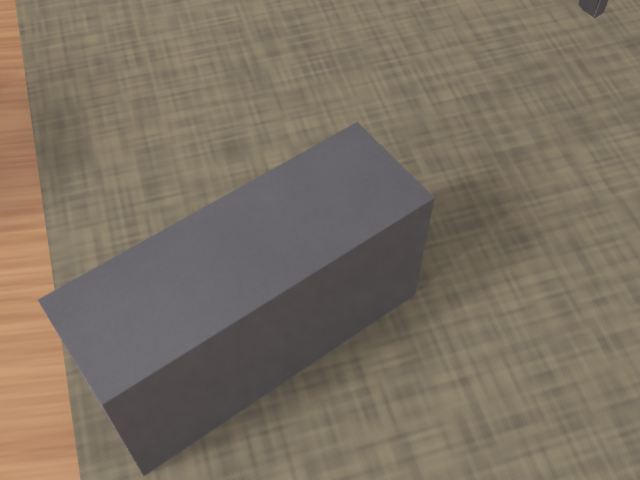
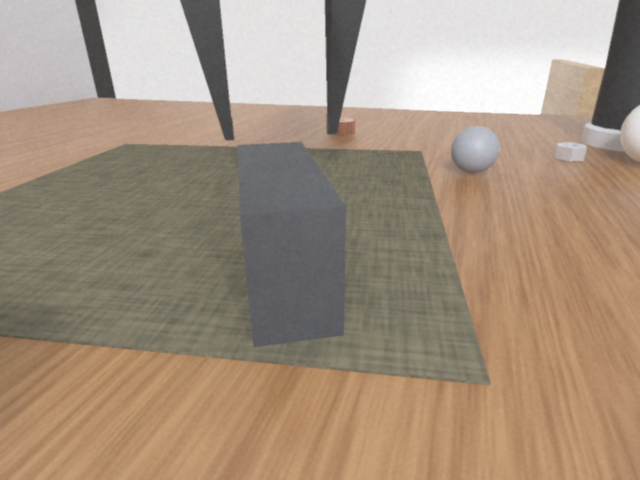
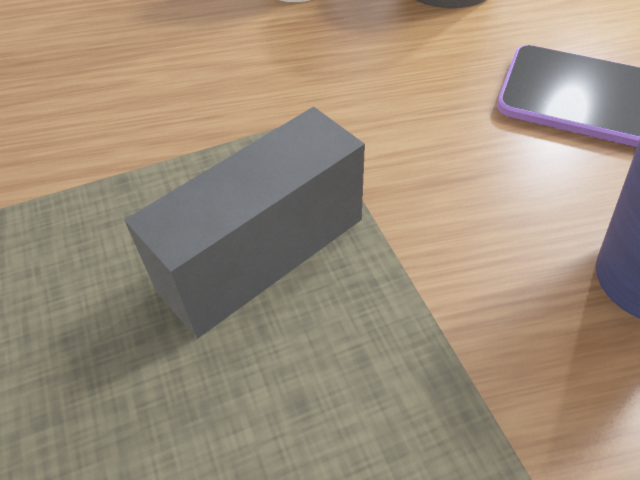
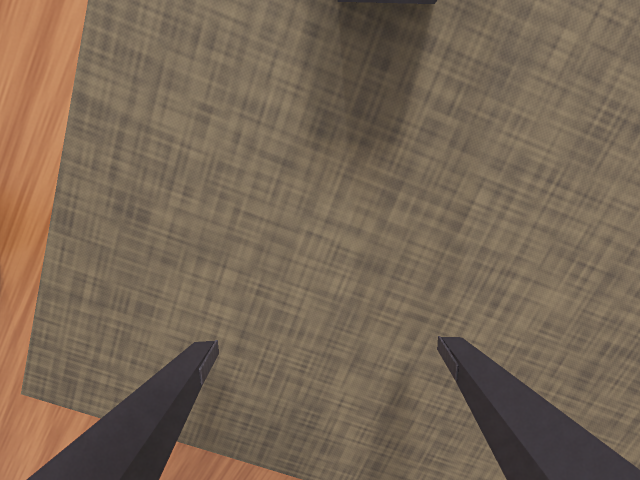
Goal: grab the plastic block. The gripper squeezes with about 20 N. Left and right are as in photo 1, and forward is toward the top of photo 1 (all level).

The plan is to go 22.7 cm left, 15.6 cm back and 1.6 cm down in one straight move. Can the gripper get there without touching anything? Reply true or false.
true
